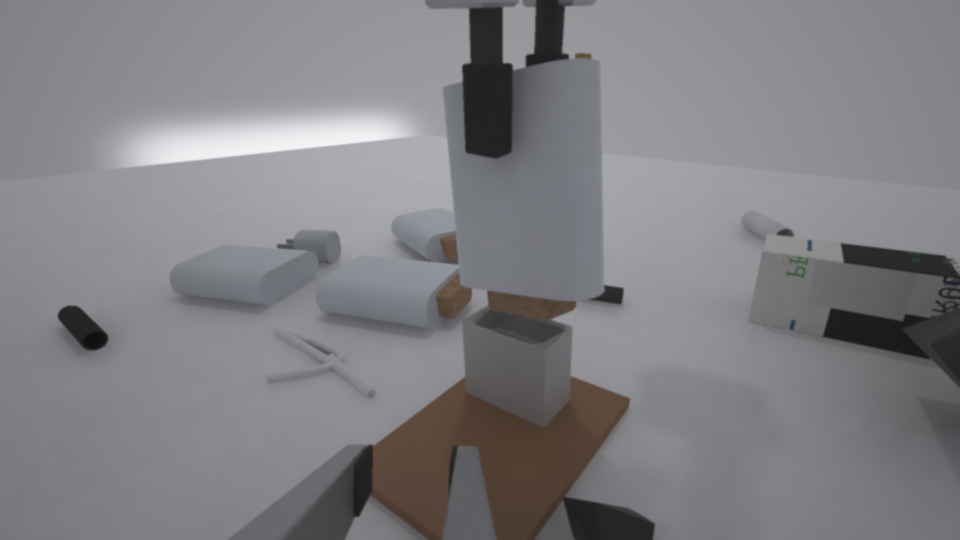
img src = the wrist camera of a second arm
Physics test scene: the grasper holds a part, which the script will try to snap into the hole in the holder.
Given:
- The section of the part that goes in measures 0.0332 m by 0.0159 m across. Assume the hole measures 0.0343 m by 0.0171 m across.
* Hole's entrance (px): (516, 323)
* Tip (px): (528, 308)
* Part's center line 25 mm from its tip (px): (524, 243)
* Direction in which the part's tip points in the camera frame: [0.08, 0.97, 0.23]
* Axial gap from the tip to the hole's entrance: 8.2 mm
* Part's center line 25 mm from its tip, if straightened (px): (528, 245)
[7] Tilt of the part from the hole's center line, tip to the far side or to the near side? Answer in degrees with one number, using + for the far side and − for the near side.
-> -8
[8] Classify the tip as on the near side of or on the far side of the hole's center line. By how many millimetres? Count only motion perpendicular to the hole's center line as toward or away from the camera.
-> 3.5 mm to the near side
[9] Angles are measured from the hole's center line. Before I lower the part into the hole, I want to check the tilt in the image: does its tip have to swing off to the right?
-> No
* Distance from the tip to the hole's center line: 5.8 mm
